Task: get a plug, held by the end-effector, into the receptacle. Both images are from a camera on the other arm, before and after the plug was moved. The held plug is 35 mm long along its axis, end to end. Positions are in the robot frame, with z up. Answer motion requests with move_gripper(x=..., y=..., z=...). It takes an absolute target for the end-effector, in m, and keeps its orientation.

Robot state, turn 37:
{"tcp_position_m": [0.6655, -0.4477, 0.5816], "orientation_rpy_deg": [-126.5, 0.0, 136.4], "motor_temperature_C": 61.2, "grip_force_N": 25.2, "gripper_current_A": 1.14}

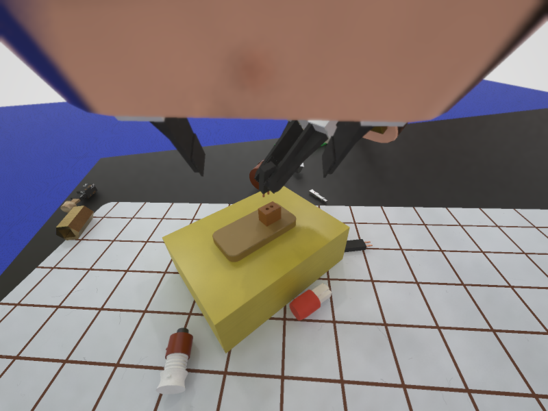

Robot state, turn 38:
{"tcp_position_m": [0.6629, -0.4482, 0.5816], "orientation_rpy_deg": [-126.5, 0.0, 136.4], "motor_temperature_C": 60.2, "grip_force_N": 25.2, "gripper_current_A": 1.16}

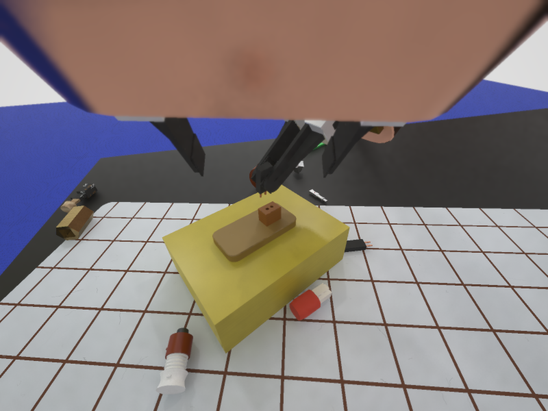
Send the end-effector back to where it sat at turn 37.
move_gripper(x=0.6655, y=-0.4477, z=0.5816)
